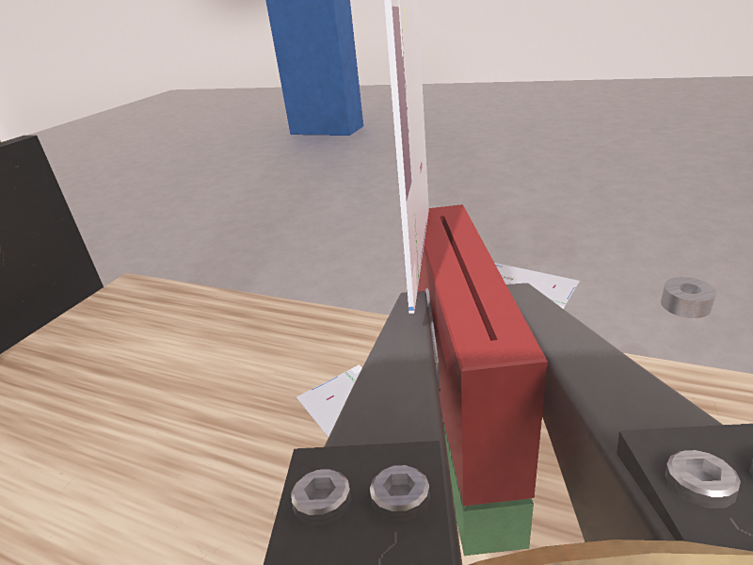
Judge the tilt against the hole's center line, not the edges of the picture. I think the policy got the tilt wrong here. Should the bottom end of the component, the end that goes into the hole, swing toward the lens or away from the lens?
away
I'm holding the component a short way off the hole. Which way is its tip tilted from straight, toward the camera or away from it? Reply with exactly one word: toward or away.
toward
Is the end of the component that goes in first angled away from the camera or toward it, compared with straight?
toward
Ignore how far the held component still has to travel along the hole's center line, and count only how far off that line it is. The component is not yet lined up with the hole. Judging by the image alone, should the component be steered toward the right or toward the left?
Toward the right
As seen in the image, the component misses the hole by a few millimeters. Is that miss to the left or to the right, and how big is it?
To the left, 9.0 mm
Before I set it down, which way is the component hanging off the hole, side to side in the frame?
Left
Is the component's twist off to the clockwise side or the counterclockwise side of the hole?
clockwise
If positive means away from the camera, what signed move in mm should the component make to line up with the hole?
-3.0 mm
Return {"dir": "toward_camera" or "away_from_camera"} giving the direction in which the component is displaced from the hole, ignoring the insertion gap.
{"dir": "away_from_camera"}
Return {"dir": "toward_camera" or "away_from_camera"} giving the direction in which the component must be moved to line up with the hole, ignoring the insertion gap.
{"dir": "toward_camera"}
